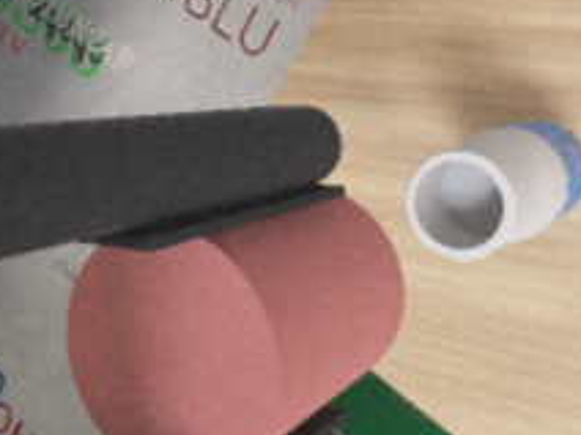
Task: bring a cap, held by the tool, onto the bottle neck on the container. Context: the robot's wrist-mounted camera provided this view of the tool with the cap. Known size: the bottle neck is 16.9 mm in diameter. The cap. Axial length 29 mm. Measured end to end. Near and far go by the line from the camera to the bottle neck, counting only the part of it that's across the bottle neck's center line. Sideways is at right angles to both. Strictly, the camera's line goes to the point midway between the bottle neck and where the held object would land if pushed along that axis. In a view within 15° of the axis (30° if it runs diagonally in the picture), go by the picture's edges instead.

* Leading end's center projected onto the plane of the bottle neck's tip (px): [424, 229]
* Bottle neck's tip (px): [457, 205]

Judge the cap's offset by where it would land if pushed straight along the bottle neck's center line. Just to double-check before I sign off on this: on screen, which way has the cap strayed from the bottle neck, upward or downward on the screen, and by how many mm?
Downward, 1.2 mm
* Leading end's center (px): [312, 282]
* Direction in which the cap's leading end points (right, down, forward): [0.53, -0.03, 0.85]
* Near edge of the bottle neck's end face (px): [507, 182]
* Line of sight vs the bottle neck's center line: 18°
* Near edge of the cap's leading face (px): [393, 244]
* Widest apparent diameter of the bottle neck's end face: 113 px
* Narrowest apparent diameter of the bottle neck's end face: 105 px

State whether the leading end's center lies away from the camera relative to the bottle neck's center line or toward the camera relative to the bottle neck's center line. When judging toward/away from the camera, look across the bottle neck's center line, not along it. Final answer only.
Away

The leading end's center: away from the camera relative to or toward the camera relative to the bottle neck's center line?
Away
